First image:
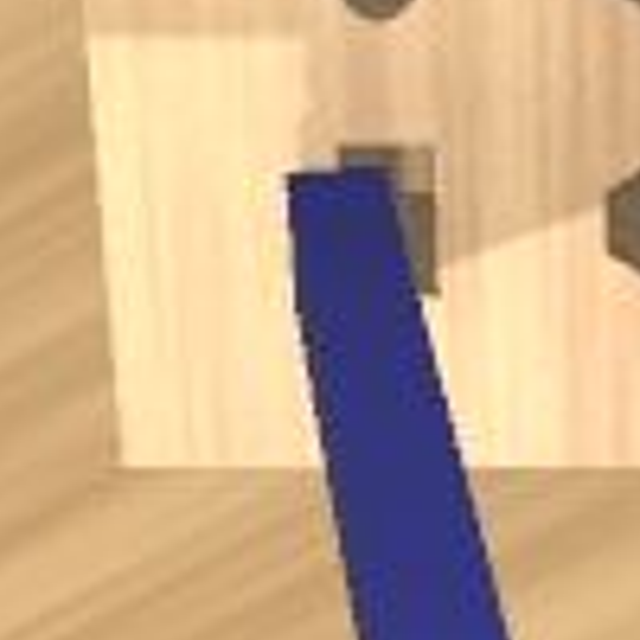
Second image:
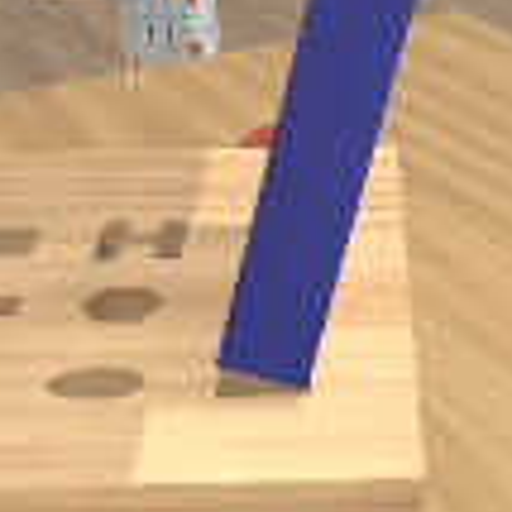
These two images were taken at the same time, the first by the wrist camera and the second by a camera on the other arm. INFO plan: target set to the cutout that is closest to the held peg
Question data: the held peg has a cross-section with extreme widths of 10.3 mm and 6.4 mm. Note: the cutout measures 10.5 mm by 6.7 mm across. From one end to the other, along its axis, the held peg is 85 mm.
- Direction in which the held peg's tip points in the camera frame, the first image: [-0.23, -0.58, 0.78]

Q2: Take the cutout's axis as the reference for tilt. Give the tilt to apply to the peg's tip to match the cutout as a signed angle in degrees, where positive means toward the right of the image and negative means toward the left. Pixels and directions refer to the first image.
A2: +13°

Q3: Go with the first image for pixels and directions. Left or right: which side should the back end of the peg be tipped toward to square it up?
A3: Left

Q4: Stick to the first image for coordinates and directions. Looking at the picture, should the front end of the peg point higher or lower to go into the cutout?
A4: lower

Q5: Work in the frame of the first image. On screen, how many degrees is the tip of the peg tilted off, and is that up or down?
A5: 17°, up

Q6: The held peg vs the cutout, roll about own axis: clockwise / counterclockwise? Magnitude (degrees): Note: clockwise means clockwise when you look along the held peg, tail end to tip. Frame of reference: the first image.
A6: 0°
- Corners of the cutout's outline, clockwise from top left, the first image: (334, 144), (434, 144), (440, 298), (342, 298)
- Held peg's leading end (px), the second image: (262, 369)

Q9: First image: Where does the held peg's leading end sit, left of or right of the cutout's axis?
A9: Left
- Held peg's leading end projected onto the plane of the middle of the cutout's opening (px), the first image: (345, 224)
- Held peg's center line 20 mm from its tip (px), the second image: (308, 196)
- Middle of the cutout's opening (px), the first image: (387, 222)
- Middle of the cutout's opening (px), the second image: (264, 379)
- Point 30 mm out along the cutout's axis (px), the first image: (321, 340)
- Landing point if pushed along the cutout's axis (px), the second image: (263, 393)
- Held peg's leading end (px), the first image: (338, 234)
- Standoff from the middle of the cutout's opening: 3.2 mm
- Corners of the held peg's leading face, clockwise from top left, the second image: (218, 349), (307, 371), (307, 390), (214, 367)
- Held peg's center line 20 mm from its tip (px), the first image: (375, 399)

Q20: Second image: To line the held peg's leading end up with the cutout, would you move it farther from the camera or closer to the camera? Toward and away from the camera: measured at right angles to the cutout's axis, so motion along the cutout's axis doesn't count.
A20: Farther

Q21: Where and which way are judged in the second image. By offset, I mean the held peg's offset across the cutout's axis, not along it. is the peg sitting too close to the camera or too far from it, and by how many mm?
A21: too close to the camera, 2.9 mm

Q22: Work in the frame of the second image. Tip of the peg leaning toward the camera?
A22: Yes
